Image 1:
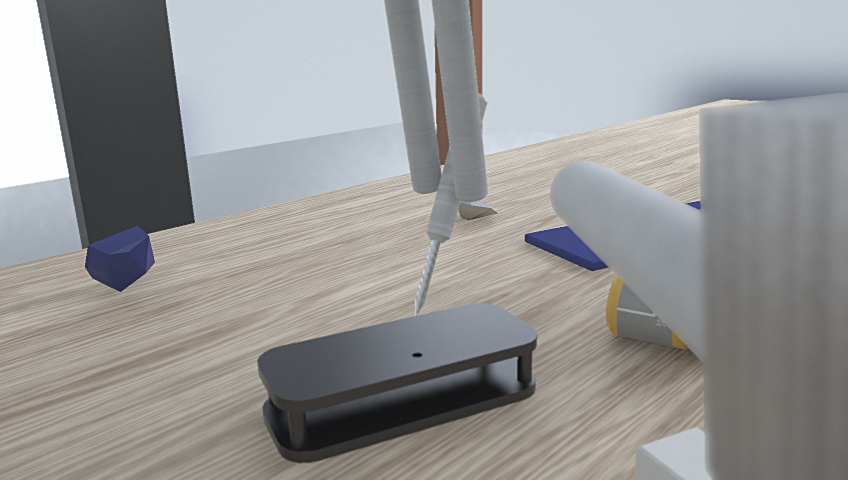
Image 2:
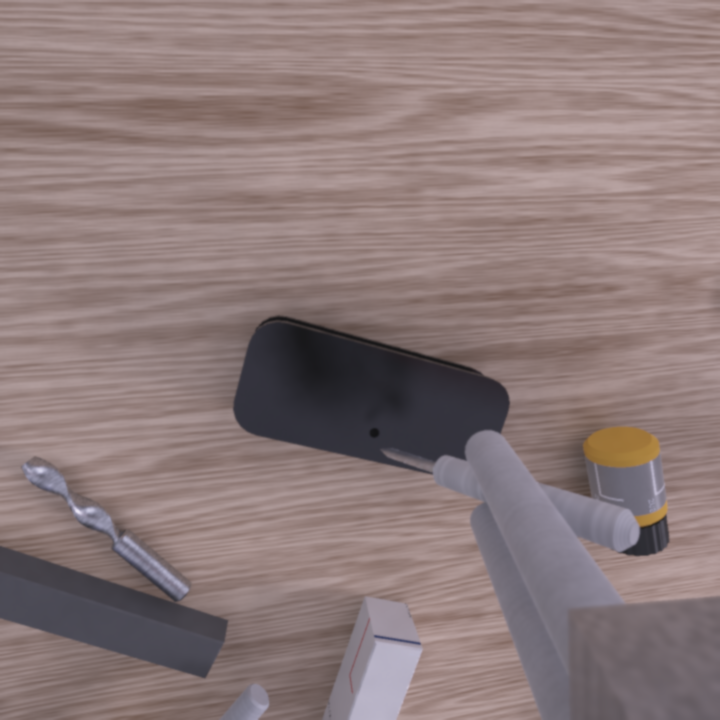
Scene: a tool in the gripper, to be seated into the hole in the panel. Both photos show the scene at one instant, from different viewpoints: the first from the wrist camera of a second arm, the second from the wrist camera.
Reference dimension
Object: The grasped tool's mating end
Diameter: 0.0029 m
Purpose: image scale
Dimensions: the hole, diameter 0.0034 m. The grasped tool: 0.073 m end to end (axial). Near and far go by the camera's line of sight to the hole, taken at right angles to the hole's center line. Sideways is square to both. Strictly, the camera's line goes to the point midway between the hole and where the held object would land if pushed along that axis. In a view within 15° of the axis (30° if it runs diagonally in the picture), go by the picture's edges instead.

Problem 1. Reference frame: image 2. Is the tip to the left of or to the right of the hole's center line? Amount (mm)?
Left, 1 mm

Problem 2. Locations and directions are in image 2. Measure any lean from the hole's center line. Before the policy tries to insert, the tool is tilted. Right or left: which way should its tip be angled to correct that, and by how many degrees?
Right, 28 degrees
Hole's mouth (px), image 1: [417, 355]
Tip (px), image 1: [415, 315]
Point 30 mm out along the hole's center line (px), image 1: [414, 265]
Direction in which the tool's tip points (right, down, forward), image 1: [-0.27, 0.96, -0.10]
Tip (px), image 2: [381, 449]
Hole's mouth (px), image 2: [374, 432]
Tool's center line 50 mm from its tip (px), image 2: [525, 497]
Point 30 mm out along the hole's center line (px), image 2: [393, 470]
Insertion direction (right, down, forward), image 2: [-0.15, -0.20, 0.97]
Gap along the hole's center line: 14 mm
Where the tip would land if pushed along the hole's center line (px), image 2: [373, 433]
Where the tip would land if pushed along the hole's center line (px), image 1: [417, 355]
